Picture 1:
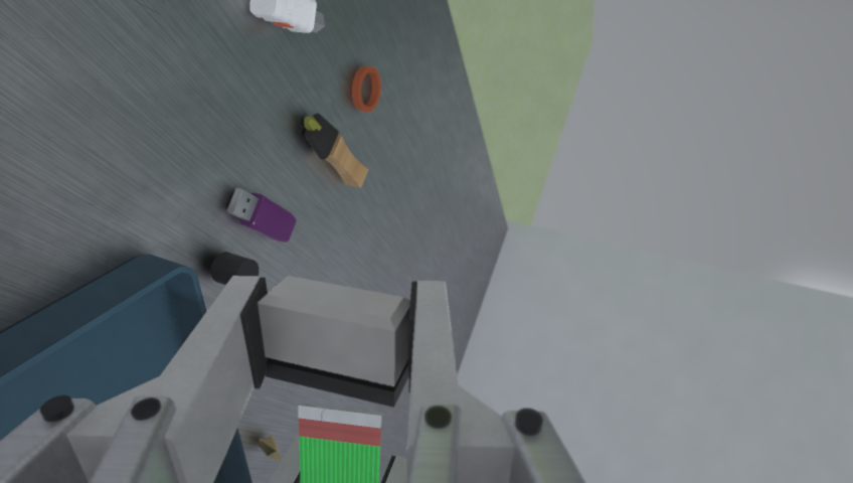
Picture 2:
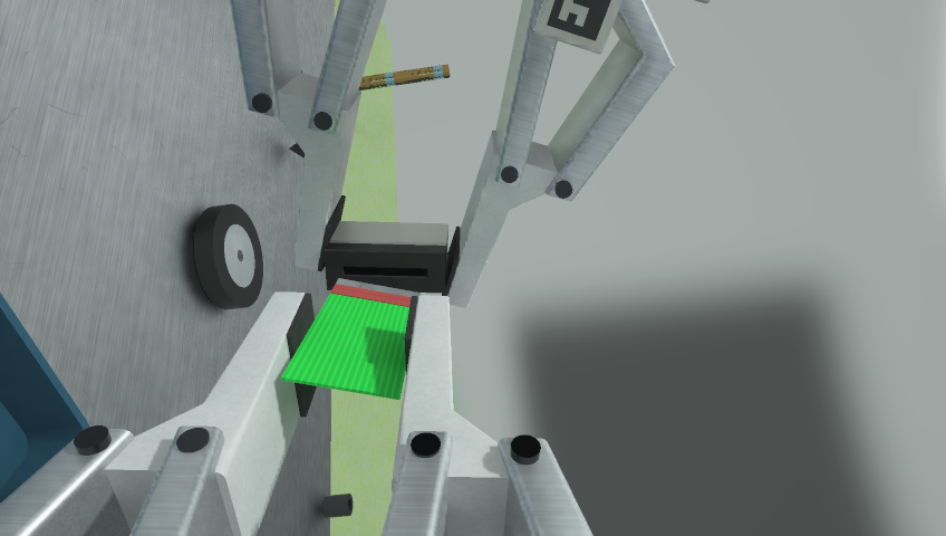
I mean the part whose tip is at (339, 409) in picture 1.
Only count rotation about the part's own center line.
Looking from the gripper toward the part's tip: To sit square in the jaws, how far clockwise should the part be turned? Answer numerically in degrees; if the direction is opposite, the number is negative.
-10
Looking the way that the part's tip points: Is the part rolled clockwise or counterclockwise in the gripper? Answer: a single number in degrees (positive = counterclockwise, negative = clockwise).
-10
